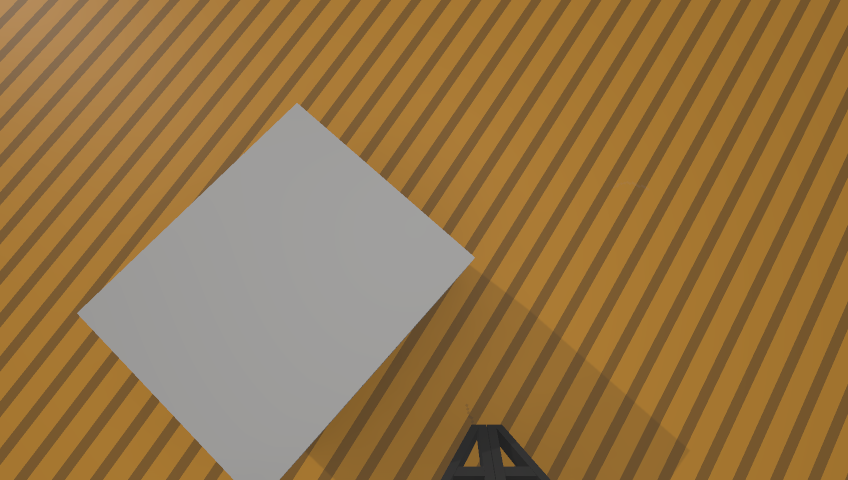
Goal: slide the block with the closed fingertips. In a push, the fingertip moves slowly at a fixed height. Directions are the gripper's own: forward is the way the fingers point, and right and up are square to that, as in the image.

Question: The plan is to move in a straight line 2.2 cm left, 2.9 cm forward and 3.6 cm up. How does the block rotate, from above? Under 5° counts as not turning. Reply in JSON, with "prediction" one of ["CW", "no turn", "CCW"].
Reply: {"prediction": "CCW"}
